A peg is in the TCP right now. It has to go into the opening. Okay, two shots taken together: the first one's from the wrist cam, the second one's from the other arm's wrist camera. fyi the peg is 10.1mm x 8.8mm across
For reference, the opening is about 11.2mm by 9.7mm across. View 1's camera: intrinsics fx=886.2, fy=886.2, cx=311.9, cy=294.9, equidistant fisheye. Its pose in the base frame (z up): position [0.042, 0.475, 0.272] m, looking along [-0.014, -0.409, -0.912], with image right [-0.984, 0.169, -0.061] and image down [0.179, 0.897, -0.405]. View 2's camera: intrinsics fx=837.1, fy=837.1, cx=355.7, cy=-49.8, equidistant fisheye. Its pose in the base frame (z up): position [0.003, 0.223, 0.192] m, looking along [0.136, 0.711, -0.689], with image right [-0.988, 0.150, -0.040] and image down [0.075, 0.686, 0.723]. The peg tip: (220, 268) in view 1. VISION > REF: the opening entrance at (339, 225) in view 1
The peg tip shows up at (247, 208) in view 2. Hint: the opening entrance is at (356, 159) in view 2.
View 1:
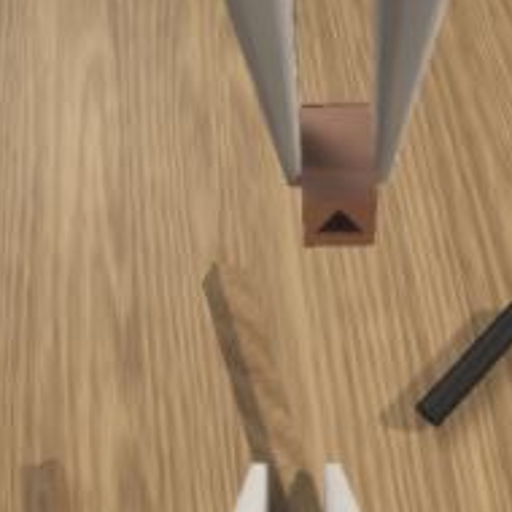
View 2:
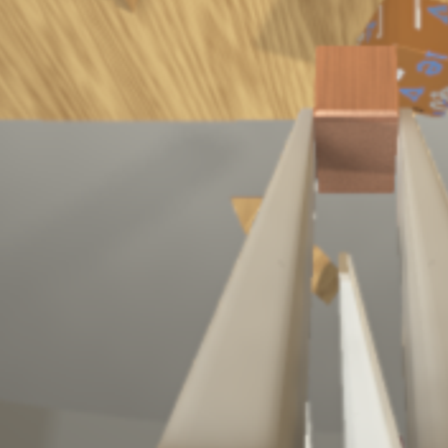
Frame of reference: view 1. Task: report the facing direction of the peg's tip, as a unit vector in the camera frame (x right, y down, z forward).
[-0.30, -0.89, 0.34]

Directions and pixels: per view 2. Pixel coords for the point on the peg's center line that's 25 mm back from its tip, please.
(284, 244)

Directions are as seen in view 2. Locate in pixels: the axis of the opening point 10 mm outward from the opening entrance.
(356, 183)

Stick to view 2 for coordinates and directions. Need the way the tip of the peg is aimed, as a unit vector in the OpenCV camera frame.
[-0.28, -0.62, -0.73]

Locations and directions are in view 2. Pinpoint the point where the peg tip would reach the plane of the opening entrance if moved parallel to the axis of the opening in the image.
(240, 178)

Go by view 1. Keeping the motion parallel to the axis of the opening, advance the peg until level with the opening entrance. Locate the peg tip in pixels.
(222, 215)

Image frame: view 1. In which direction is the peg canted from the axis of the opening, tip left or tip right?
Left

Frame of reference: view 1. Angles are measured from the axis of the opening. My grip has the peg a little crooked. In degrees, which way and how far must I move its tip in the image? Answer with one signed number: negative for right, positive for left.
-17°

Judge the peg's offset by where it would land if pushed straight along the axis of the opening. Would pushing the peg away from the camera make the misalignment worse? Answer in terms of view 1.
No

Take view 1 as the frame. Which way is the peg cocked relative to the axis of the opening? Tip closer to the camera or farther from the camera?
Closer
